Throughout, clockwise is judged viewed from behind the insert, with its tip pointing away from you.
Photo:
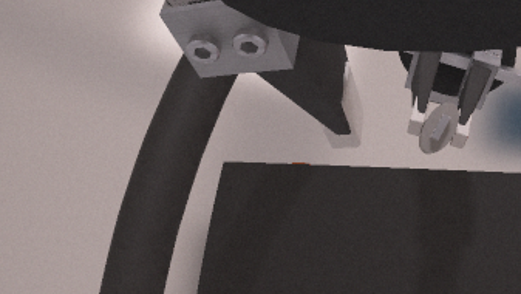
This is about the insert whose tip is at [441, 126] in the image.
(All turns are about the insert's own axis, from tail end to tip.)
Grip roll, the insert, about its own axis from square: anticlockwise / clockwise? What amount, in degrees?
anticlockwise, 12 deg
